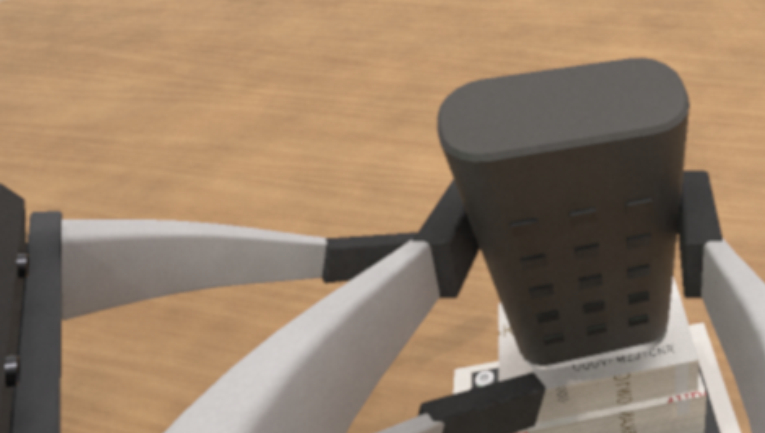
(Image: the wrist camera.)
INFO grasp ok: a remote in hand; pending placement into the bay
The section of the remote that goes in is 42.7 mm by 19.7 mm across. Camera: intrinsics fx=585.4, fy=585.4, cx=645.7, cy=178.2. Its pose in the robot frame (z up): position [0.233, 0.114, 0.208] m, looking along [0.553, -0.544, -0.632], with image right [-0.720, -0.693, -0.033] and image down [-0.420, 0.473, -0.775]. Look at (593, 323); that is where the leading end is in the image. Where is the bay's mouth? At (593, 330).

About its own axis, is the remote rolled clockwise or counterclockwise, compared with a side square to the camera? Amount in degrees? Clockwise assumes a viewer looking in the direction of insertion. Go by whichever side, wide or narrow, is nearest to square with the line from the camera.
counterclockwise, 3 deg
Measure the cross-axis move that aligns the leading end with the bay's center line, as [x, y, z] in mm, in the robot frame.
[4.5, -3.1, 0.0]
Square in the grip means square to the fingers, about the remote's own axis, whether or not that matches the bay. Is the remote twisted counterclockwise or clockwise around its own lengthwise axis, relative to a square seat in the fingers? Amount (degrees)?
counterclockwise, 13 deg
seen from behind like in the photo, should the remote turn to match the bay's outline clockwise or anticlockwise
clockwise
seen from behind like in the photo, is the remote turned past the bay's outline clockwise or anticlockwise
anticlockwise
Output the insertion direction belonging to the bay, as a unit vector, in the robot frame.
[0.00, 0.00, -1.00]
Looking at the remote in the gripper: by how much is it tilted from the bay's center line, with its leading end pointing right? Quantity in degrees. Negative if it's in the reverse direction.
0
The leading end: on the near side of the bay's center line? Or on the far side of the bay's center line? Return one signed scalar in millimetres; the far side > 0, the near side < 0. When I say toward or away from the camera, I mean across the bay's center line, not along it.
-5.4
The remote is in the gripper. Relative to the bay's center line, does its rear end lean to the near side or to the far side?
near side
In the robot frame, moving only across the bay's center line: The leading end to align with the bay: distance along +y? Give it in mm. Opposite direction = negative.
-3.1
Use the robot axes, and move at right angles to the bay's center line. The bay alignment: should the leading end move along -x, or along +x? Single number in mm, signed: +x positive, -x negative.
4.5
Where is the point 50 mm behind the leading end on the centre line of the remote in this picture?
(580, 220)
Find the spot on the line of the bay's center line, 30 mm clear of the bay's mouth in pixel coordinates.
(583, 261)
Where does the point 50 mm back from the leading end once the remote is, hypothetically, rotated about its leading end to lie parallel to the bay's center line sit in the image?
(573, 187)
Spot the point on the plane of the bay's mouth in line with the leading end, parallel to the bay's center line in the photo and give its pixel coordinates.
(596, 345)
